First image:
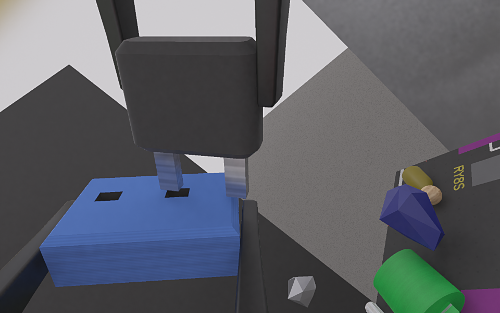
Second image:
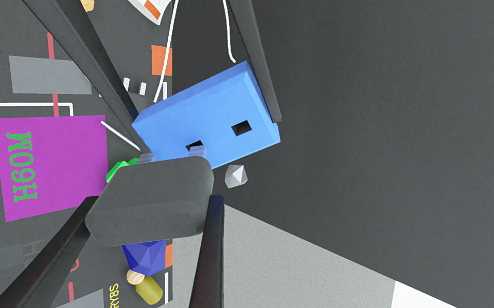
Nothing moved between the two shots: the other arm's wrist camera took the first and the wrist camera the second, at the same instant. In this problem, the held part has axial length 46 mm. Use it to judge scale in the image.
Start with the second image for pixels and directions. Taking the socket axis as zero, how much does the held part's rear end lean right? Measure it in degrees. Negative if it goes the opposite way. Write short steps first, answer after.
Tip at (174, 153)
30 mm back along its center line: (156, 197)
If it were straight, that would be at (157, 198)
The difference has a component of 1.4 px left
At about 2.95 px/mm, that's 1.4 / 2.95 = 0.5 mm
Its rear end leans asin(0.5 / 30) = 1° that way, so its tip points right
Final answer: -1
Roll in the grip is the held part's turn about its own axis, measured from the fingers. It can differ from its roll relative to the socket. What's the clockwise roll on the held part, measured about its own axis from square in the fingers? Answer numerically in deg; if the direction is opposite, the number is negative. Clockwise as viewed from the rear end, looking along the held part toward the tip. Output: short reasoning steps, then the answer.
Across its tip, its midline runs from (143, 157) to (206, 148)
Square in the fingers, that would run from (141, 153) to (207, 152)
So it's rolled about 9° counterclockwise
Final answer: -9
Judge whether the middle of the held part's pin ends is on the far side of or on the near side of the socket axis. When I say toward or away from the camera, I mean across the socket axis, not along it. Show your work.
The second image: tip at (174, 153), socket at (218, 138)
The first image: tip at (204, 191), socket at (143, 194)
Let g be the gap along the axis, d the offset away from the second image's camera, and s the offset to the right in the second image
s ≈ -16.1 mm
In the second image it looks 9.3 mm out along the axis: 0.5 g + 0.86 d + 0.11 s = 9.3
In the first image it looks -3.3 mm out along the axis: 0.86 g + 0.24 d + 0.45 s = -3.3
Solving: g = 1.2 mm, d = 12.2 mm
Final answer: Far side
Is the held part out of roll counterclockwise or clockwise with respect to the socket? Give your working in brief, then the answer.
Across its tip, its midline runs from (143, 157) to (206, 148)
Matched to the socket, that would run from (147, 164) to (203, 140)
So it's rolled about 16° clockwise
Final answer: Clockwise
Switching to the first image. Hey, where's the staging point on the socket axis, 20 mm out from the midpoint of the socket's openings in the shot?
(131, 137)
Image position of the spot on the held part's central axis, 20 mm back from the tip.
(198, 133)
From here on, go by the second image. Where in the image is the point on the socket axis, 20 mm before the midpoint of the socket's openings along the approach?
(213, 164)
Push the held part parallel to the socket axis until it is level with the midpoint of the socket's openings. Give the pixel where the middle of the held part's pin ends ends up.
(175, 151)
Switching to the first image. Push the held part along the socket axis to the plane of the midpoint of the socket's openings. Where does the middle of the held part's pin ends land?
(204, 195)
